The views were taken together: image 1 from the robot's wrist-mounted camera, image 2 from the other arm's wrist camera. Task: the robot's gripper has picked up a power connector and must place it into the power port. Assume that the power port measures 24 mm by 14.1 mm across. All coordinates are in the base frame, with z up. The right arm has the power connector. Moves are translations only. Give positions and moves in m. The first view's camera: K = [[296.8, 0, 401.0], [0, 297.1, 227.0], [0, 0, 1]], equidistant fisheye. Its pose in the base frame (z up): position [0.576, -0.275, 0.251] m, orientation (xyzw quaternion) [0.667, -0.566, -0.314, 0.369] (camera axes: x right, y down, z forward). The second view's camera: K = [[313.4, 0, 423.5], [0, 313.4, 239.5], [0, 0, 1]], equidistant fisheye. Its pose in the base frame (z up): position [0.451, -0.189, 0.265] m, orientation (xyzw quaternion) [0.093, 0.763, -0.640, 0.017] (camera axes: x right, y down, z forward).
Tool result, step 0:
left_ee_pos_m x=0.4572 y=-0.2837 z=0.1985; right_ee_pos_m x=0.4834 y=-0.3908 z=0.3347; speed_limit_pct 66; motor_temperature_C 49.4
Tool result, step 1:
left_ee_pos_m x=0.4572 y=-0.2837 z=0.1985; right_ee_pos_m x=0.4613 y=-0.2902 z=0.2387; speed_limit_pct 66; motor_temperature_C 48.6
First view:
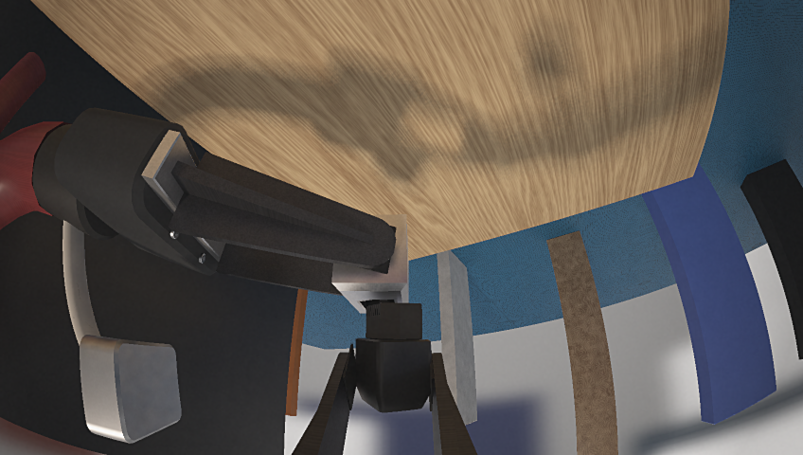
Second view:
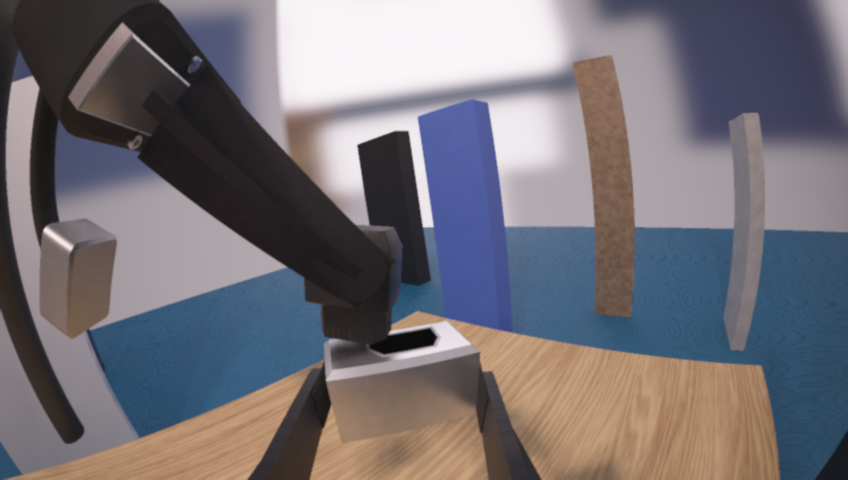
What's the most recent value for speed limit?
66%

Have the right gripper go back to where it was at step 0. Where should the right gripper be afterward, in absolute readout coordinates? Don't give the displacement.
x=0.4834 y=-0.3908 z=0.3347
